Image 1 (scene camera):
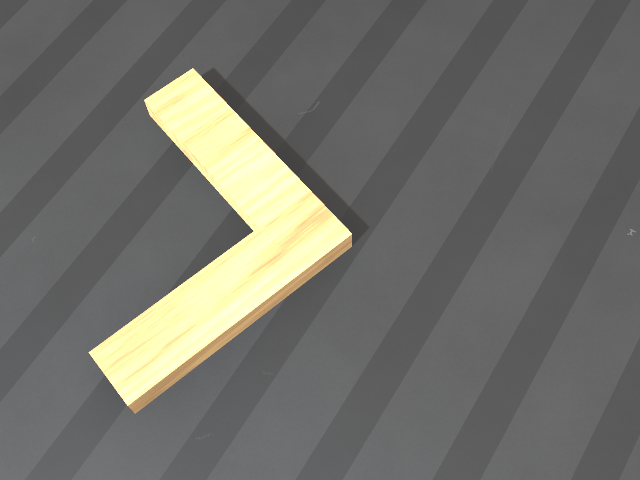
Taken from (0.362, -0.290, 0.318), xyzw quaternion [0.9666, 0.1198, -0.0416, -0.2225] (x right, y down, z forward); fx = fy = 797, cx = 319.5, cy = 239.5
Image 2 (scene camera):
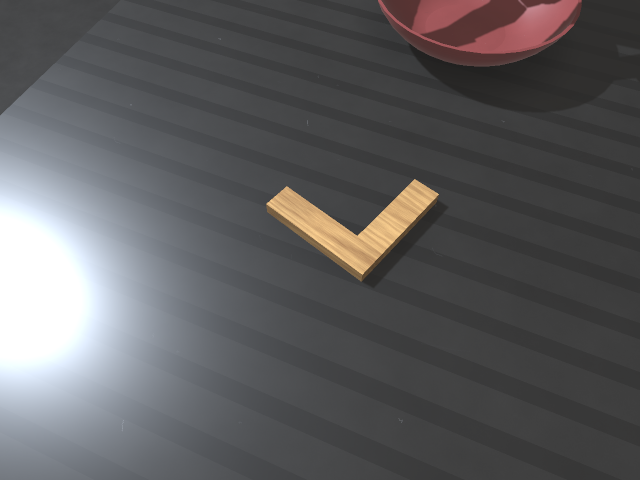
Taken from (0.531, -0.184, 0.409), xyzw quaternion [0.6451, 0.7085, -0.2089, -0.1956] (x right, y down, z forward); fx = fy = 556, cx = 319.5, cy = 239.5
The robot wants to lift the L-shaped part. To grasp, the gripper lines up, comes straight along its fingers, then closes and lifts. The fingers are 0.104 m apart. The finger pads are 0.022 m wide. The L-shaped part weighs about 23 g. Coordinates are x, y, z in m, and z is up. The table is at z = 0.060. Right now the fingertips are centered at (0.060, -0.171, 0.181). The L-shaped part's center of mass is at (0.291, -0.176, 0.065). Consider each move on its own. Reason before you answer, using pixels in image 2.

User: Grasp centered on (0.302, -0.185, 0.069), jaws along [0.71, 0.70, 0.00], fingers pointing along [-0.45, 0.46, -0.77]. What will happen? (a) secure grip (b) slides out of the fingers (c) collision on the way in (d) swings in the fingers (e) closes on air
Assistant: Open fingertips: (299, 190) and (391, 281)
Their height above the table: 0.009 m
Way in: a finger hits the L-shaped part at (278, 193).
Answer: c

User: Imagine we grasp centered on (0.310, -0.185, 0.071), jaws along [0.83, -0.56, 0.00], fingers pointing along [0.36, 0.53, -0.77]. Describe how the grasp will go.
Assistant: Open fingertips: (295, 290) and (384, 198)
Their height above the table: 0.011 m
Way in: clear.
The fingers overlap it by 0.008 m from their tips.
Width at the pads: 0.022 m
Once gripped, the pads press on it head-on.
Weight: about 23 g
Center of mass: (355, 226)
The pads can hold that.
Answer: It's held firmly, and lifts cleanly.
